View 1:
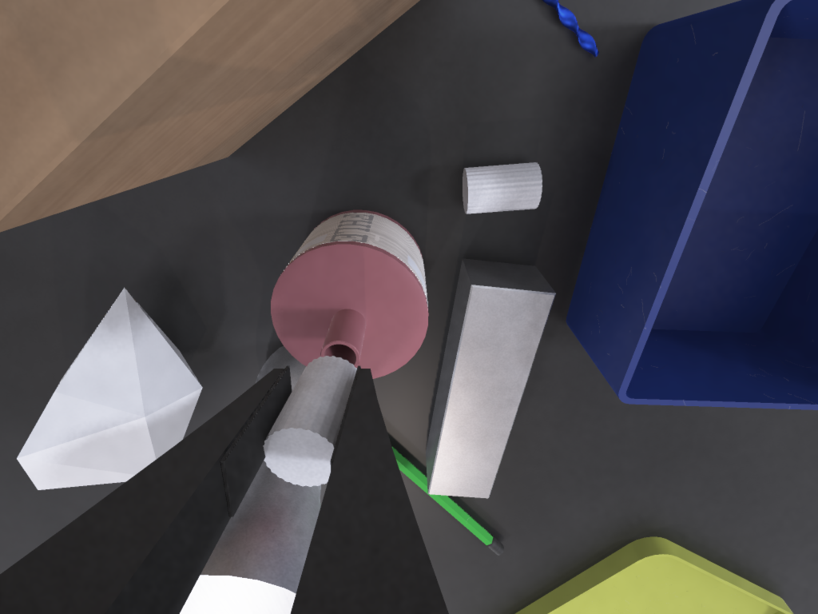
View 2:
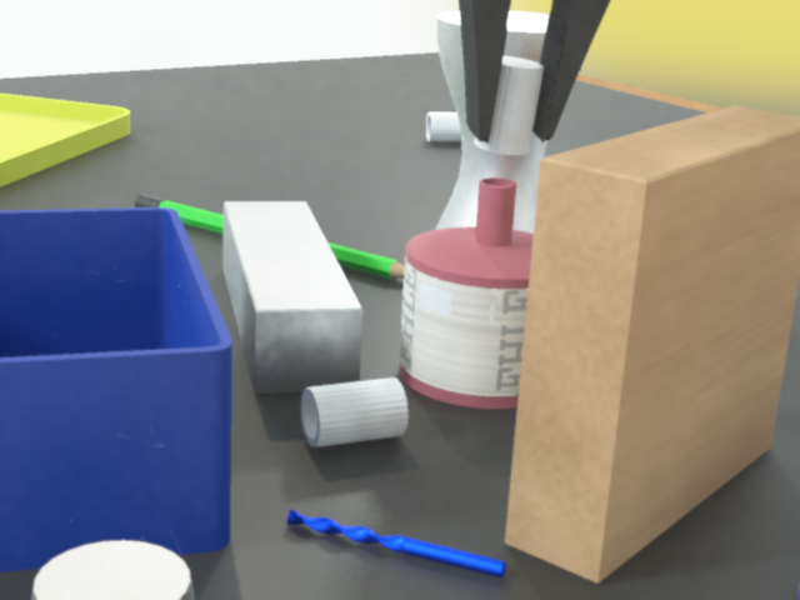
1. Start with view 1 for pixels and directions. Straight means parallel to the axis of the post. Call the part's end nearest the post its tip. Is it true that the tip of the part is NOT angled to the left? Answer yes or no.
yes

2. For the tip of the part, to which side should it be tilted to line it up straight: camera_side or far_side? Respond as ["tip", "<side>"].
["tip", "camera_side"]
